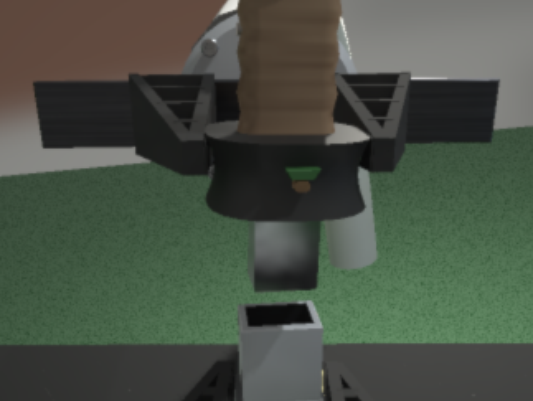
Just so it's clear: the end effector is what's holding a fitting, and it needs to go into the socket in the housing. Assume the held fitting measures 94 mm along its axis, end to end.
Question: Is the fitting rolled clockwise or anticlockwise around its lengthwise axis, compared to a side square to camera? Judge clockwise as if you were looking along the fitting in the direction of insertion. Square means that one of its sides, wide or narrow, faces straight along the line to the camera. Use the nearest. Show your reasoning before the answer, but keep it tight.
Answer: Across its tip, its midline runs from (252, 284) to (310, 281)
Square to the camera, that would run from (252, 282) to (311, 284)
So it's rolled about 12° anticlockwise
Answer: Anticlockwise
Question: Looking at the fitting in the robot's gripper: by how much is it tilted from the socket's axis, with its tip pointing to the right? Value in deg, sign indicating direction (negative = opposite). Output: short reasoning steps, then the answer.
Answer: Tip at (281, 283)
50 mm back along its center line: (288, 32)
If it were straight, that would be at (281, 32)
The difference has a component of 7.4 px to the right
At about 5.44 px/mm, that's 7.4 / 5.44 = 1.4 mm
Its back end leans asin(1.4 / 50) = 2° that way, so its tip points to the left
Answer: -2
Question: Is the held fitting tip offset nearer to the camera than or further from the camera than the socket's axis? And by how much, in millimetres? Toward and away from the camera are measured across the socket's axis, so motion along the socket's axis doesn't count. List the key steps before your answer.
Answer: Tip at (281, 283), socket at (278, 314)
Gap along the axis ≈ 10.4 mm
Pushed straight in, it lands at (281, 326)
Its miss has a component of 11.8 px nearer to the camera
Scale that way ≈ 1.99 px/mm
Offset = 11.8 / 1.99 = 5.9 mm
Answer: 5.9 mm nearer
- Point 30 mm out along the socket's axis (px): (278, 187)
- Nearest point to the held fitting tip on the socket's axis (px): (278, 272)
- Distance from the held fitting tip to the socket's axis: 6.0 mm
